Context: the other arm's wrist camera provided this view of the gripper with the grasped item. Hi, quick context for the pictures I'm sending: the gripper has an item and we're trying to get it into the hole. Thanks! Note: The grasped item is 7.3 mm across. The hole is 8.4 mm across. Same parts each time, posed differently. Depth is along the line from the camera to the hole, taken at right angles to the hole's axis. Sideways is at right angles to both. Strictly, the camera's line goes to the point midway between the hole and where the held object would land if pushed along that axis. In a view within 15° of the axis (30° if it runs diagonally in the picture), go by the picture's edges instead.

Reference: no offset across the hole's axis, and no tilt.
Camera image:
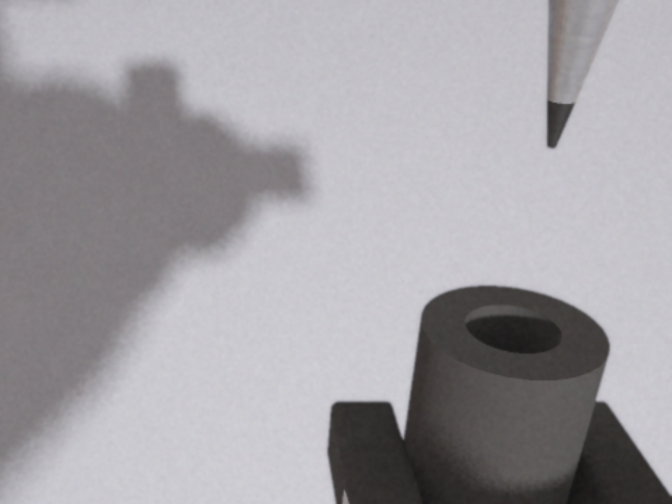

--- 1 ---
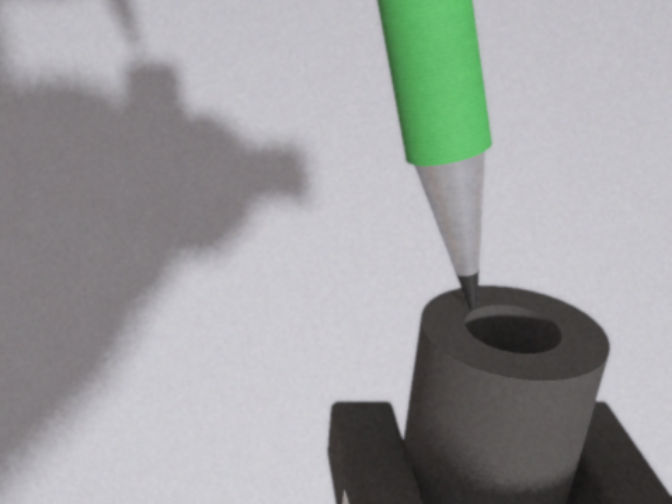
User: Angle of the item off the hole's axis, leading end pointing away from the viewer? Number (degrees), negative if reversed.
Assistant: -1
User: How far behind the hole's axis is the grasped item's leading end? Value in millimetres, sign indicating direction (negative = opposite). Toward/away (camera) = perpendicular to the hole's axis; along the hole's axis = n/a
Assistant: +2.0
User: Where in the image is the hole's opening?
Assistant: x=512, y=328

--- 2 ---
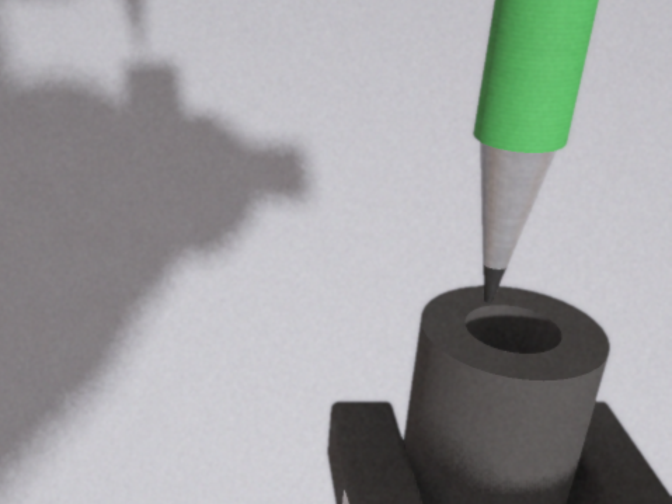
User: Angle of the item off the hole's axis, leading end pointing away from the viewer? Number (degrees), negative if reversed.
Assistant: 0
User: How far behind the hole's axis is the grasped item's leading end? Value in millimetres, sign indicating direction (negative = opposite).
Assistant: +0.4
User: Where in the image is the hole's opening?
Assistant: x=512, y=328

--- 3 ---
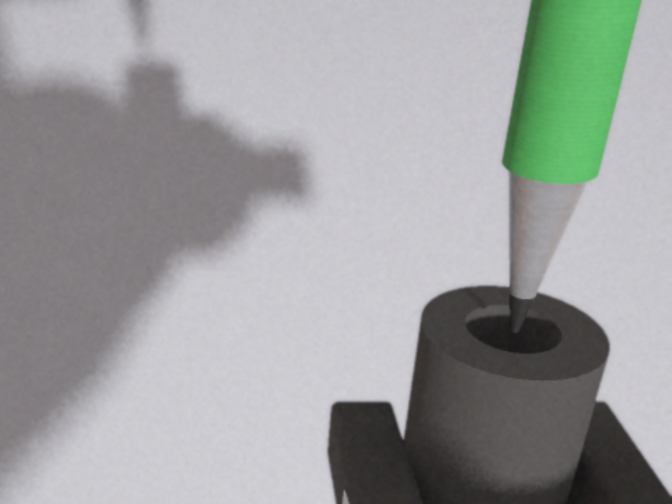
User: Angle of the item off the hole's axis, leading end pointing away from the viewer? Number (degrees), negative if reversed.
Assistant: 0
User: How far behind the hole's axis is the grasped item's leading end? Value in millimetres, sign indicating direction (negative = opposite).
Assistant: -1.4
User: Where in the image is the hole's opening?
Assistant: x=512, y=328

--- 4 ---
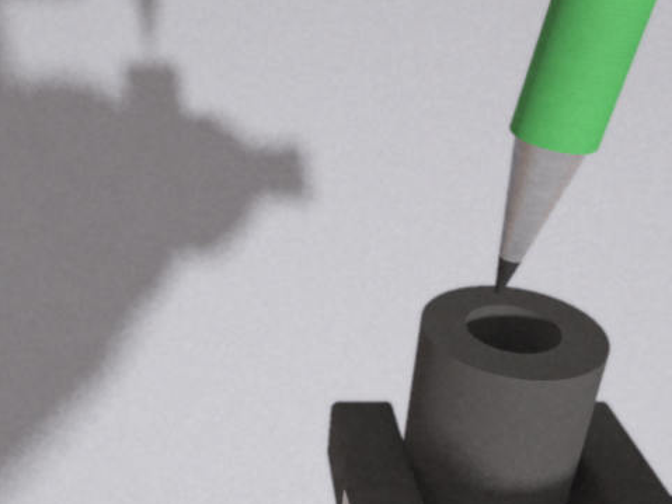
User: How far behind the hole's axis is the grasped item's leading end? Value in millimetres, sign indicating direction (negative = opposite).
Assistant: +3.4
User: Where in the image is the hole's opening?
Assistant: x=512, y=328

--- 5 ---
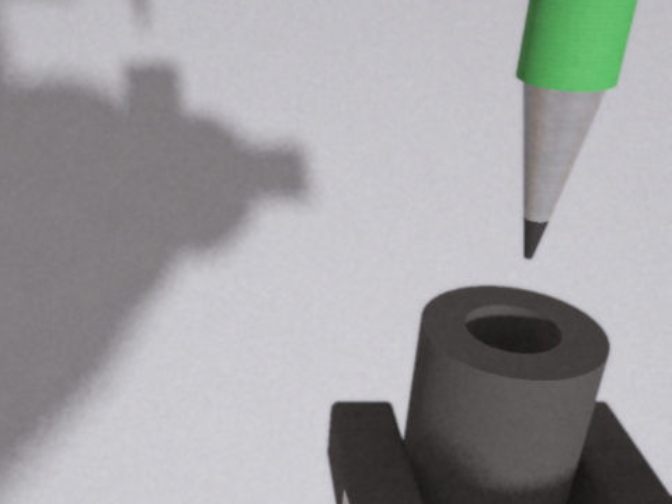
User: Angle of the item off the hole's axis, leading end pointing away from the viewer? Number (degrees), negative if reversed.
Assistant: 0
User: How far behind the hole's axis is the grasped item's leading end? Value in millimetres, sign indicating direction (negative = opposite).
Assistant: -0.2
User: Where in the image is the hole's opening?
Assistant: x=512, y=328

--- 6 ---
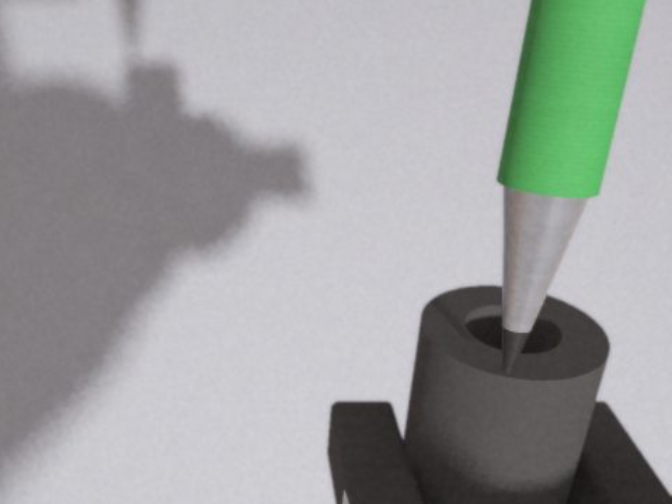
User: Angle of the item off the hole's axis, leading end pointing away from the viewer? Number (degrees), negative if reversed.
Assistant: -10
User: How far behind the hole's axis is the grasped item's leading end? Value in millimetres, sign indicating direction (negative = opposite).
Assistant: -8.5
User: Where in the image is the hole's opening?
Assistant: x=512, y=328

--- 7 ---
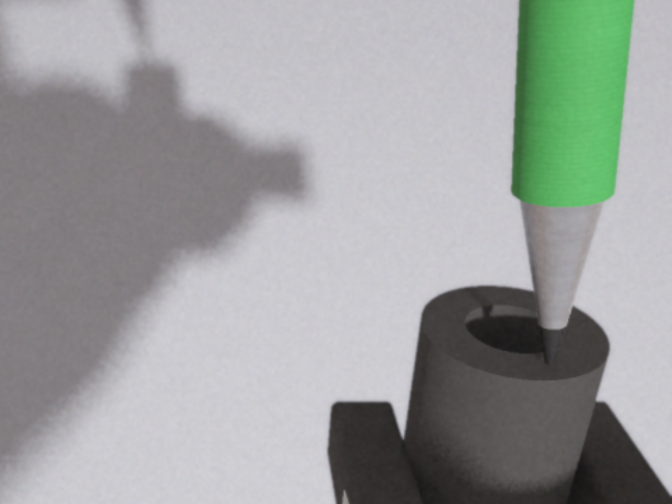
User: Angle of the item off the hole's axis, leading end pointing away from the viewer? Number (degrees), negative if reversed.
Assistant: 0
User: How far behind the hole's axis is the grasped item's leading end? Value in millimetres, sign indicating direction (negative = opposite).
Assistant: -4.8
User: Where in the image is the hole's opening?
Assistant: x=512, y=328
